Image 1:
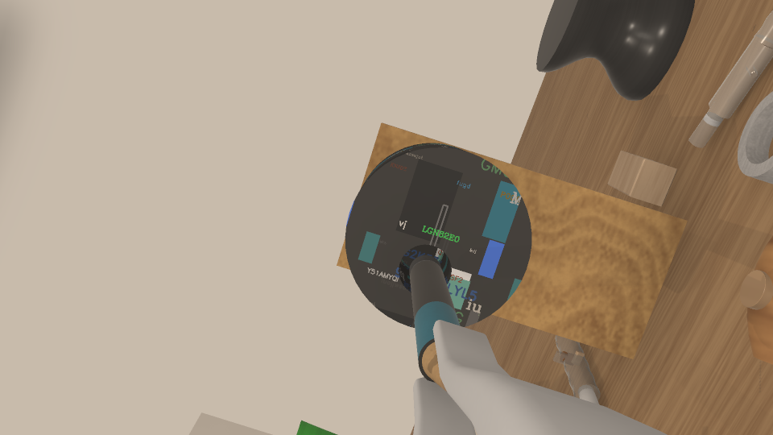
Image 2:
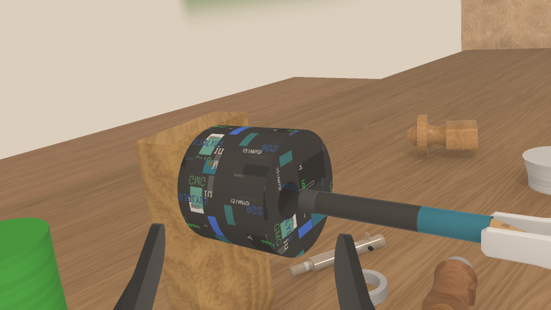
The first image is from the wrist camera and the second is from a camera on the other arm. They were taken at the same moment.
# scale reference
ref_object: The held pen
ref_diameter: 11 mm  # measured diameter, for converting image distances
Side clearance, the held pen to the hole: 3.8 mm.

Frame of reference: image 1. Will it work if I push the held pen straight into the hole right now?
Yes. It's lined up and straight, so push it straight in.
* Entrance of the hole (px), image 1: (425, 270)
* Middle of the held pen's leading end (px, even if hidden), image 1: (425, 270)
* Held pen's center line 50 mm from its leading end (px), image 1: (434, 313)
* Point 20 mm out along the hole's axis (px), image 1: (427, 284)
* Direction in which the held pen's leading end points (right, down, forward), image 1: [0.02, -0.14, 0.99]
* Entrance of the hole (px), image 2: (289, 200)
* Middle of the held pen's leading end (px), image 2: (302, 199)
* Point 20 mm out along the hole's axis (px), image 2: (325, 206)
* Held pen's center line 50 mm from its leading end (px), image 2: (403, 216)
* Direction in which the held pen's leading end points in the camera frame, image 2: [-0.81, -0.08, 0.58]
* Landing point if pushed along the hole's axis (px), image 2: (290, 198)
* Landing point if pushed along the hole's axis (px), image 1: (424, 265)
